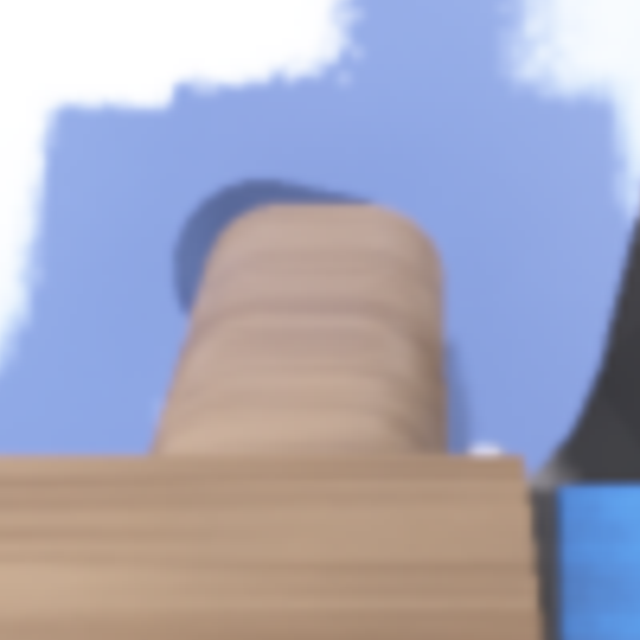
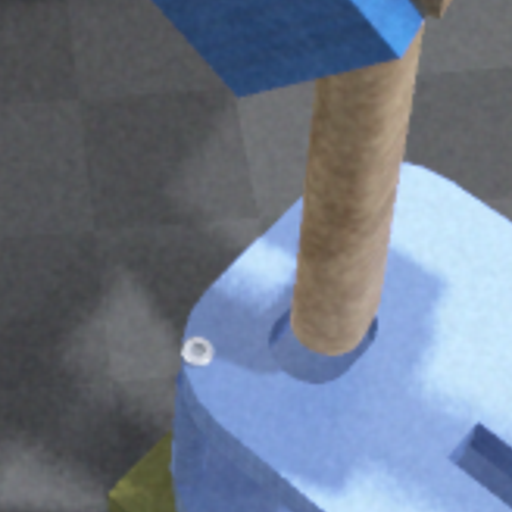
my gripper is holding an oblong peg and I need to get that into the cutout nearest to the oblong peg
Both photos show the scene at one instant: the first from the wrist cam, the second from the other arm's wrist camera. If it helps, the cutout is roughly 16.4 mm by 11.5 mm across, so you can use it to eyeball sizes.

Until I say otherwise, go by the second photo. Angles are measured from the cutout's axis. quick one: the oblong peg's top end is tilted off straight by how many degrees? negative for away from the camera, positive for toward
-3°

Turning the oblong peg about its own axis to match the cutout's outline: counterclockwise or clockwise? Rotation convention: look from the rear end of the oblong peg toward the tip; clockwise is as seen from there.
Clockwise

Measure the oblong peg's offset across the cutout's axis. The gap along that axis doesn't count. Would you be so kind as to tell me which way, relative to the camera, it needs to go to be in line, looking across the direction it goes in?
Away from the camera

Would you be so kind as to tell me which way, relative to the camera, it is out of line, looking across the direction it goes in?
Toward the camera

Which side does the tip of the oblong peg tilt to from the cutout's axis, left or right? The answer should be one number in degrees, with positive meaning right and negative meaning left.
2

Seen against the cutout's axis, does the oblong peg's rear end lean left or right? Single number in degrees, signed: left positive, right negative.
2
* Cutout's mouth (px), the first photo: (301, 278)
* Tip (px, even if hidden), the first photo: (326, 280)
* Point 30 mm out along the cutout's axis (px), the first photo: (302, 389)
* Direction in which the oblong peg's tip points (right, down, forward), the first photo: [0.00, -0.37, 0.93]
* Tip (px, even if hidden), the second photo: (335, 312)
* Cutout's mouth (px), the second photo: (323, 332)
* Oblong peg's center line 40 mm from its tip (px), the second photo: (362, 105)
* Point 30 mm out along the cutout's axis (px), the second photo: (346, 200)
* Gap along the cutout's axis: 8.3 mm
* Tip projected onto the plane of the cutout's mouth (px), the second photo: (329, 346)
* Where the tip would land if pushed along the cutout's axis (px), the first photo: (325, 254)
